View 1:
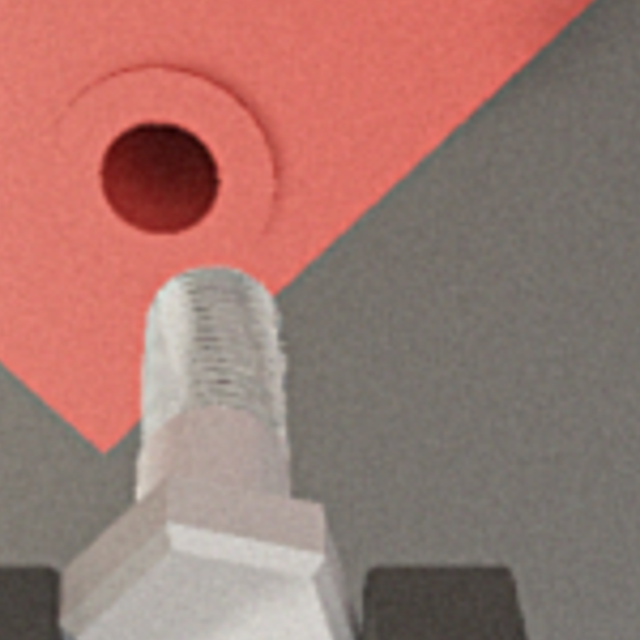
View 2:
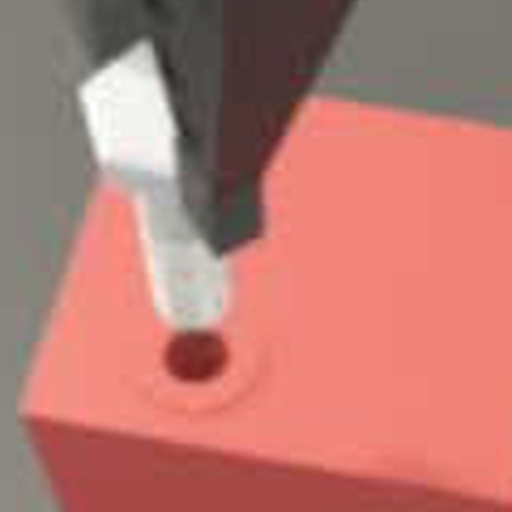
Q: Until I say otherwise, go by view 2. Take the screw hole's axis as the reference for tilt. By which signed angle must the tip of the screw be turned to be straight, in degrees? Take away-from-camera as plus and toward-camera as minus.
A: -8°

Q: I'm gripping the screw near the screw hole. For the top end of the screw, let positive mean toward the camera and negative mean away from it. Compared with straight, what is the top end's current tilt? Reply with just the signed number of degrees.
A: 8

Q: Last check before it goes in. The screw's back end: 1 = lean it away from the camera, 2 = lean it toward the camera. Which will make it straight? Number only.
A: 1

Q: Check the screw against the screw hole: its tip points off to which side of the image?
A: Left

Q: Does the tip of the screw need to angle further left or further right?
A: Further right

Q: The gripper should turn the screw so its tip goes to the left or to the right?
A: So the tip goes to the right.

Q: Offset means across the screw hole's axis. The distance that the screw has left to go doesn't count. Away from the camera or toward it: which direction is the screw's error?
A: Toward the camera.

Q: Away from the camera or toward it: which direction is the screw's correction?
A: Away from the camera.

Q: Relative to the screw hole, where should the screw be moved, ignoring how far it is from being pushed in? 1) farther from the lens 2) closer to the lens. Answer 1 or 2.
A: 1

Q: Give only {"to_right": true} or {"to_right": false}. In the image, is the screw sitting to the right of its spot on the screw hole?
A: {"to_right": true}

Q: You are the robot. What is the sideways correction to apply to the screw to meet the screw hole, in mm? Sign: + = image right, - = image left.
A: -1.5 mm
